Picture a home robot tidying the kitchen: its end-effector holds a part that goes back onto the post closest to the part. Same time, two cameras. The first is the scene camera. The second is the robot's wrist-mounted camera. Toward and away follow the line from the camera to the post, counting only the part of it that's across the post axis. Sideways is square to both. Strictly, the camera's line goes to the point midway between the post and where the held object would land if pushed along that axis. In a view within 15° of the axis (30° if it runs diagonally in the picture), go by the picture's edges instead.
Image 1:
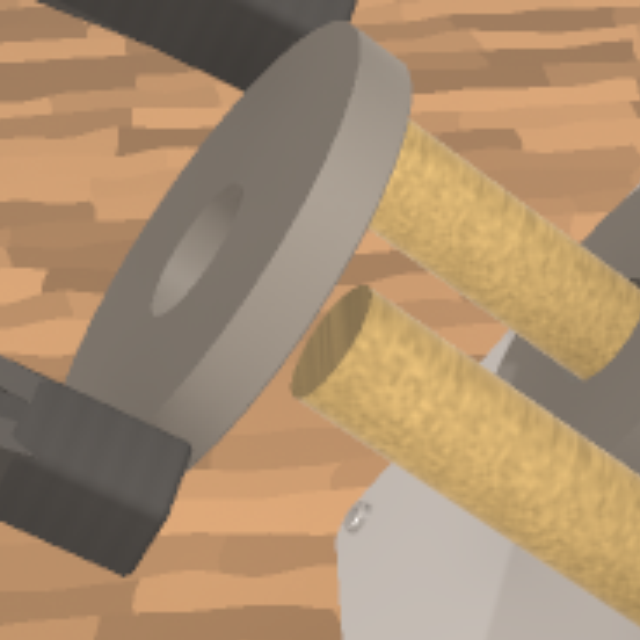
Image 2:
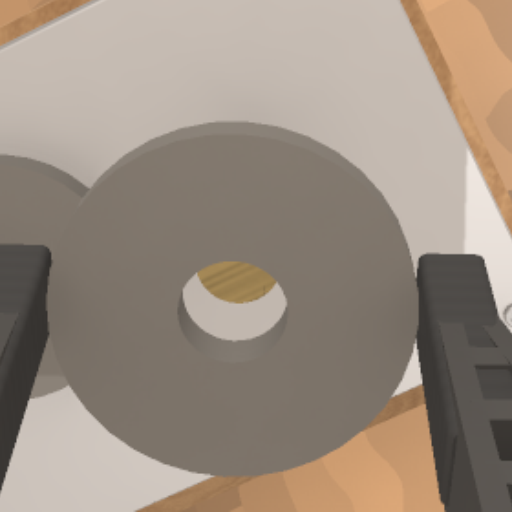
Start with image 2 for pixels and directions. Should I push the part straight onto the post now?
Yes. It's lined up and straight, so guide it straight on.
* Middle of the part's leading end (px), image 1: (248, 285)
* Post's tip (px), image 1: (330, 341)
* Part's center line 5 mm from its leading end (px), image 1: (201, 252)
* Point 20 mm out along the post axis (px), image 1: (142, 213)
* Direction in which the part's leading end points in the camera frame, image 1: [0.80, 0.47, 0.36]
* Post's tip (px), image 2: (238, 263)
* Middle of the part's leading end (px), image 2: (235, 292)
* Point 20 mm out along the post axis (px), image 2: (230, 335)
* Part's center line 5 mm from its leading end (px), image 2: (233, 310)
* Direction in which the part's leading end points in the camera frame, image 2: [0.01, -0.23, 0.97]
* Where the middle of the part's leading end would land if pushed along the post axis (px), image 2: (238, 263)
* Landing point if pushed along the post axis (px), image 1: (331, 341)
